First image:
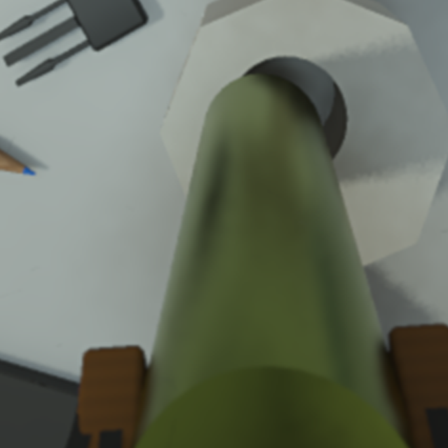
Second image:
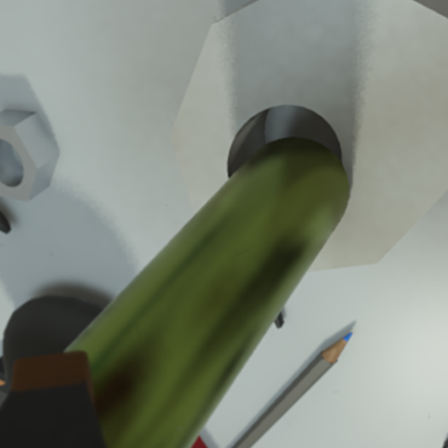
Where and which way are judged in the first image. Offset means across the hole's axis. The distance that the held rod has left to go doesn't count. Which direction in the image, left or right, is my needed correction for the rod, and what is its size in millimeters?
Right, 6.9 mm
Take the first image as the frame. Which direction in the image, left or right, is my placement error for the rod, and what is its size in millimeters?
Left, 6.9 mm
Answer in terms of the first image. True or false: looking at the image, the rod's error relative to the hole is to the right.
False
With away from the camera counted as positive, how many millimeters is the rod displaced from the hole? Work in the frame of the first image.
3.1 mm
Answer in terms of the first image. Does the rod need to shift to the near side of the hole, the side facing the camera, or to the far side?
near
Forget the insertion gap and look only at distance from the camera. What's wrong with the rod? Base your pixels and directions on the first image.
Too far from the camera.
